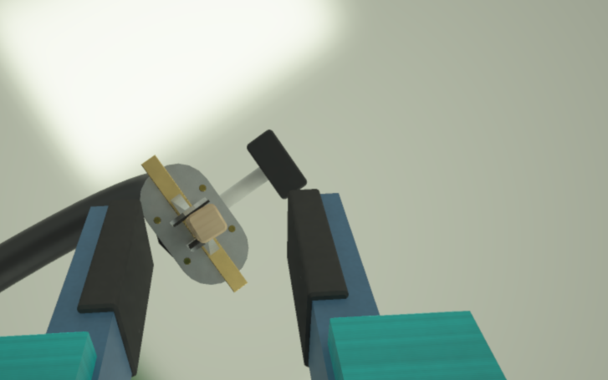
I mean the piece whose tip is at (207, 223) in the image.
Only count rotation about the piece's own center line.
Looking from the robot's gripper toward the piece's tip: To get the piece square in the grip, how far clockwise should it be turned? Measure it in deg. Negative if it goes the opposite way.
4
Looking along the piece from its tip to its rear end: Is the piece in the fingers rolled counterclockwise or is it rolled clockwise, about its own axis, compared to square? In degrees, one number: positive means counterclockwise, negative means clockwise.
-4
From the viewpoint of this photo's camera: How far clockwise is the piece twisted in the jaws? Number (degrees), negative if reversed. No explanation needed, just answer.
4
